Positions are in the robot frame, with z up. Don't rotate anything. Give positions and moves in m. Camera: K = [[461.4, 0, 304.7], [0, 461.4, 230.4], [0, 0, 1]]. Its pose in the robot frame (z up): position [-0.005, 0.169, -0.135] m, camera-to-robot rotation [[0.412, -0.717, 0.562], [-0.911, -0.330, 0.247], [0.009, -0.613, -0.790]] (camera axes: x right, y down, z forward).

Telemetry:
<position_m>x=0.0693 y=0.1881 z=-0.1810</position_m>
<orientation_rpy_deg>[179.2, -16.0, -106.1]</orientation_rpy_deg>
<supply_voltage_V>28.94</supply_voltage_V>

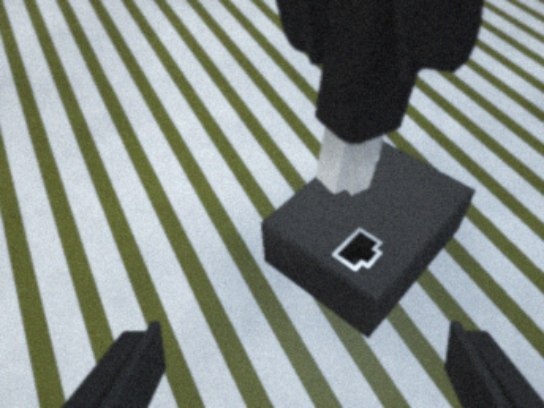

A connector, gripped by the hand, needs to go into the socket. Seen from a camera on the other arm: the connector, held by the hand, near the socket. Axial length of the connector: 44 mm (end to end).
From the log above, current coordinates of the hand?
x=0.0693 y=0.1881 z=-0.1810
